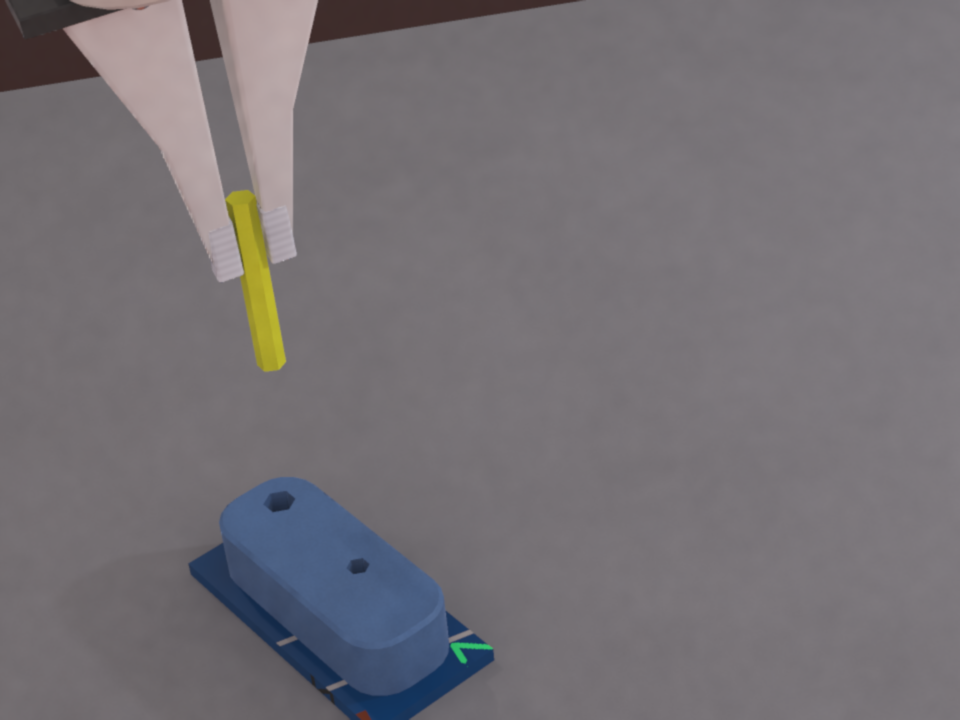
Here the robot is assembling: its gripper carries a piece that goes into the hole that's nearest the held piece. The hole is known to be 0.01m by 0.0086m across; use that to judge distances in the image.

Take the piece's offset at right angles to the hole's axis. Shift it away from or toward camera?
Toward

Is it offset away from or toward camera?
Away

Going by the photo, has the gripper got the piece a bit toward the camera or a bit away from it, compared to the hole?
A bit away from the camera, 13 mm.

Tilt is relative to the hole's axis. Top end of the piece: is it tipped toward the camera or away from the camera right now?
away

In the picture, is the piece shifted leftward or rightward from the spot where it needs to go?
It's shifted rightward.

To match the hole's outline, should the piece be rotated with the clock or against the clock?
against
